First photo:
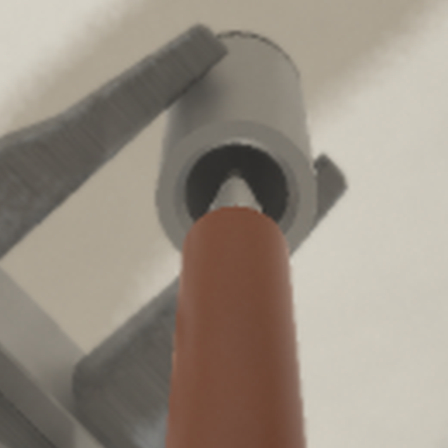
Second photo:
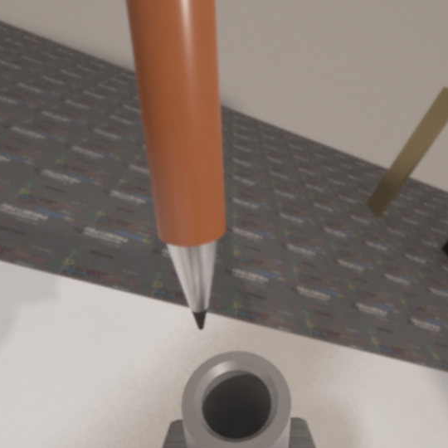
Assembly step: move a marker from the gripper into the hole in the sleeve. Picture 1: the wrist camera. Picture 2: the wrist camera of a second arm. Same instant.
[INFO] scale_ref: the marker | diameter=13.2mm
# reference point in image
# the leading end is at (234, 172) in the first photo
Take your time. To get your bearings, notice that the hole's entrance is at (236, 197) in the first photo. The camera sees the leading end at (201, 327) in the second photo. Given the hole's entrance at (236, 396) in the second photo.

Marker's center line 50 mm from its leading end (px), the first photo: (235, 363)
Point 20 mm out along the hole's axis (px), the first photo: (236, 258)
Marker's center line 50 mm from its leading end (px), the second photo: (180, 103)
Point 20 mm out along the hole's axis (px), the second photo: (233, 330)
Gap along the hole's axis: 14.5 mm
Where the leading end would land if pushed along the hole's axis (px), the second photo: (205, 372)
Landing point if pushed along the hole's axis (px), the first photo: (234, 134)
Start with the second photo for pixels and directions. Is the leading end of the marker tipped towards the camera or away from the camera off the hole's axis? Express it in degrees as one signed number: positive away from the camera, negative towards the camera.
0
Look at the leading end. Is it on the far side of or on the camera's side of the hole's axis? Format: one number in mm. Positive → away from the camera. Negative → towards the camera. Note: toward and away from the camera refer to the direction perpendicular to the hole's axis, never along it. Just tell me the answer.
7.2
